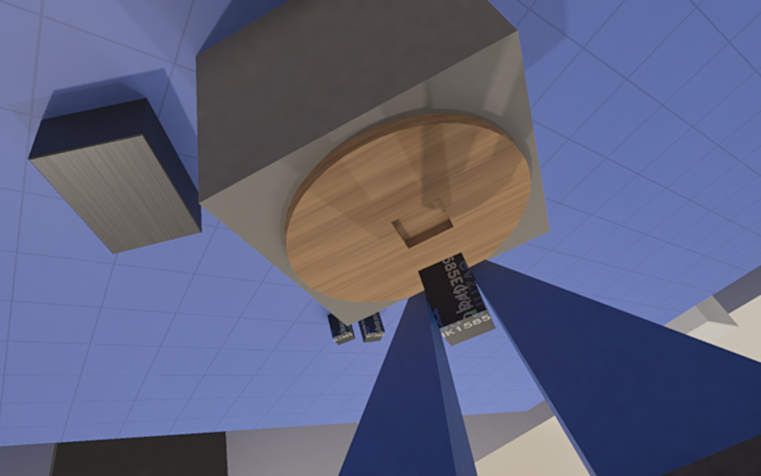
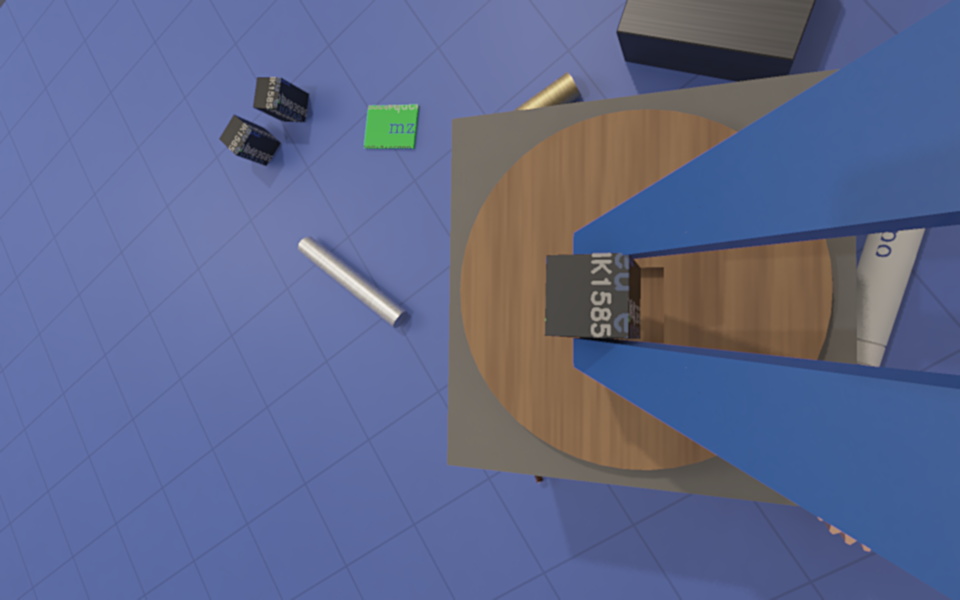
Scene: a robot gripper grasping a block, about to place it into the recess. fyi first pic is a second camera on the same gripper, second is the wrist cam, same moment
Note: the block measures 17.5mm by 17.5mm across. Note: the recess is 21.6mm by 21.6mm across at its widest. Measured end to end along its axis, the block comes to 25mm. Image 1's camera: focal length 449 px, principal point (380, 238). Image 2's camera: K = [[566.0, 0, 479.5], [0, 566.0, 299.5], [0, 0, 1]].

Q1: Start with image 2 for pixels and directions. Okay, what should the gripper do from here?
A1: Swing the block's tail end 2° down in the image, pivoting on its leading end. Shift the block 0.002 m right. Then guide it straight in.
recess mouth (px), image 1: (423, 224)
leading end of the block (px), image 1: (445, 272)
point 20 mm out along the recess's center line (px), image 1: (440, 262)
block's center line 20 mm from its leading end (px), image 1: (463, 317)
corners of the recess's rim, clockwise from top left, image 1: (390, 222), (440, 197), (453, 227), (408, 249)
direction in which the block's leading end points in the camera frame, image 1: [-0.23, -0.76, 0.61]
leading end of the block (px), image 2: (604, 303)
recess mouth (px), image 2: (624, 305)
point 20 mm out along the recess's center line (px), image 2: (614, 303)
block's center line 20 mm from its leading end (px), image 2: (590, 296)
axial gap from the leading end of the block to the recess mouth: 0.024 m
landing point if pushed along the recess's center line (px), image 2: (617, 305)
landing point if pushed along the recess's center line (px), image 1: (425, 227)
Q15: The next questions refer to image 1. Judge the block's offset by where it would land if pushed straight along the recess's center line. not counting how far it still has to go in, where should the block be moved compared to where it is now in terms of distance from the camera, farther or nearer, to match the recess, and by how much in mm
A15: nearer, 2 mm
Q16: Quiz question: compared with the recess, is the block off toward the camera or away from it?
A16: Away from it
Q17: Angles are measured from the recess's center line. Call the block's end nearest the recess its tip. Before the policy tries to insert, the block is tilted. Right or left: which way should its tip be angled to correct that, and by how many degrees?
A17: Left, 2 degrees
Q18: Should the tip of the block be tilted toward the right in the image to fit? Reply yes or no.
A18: no
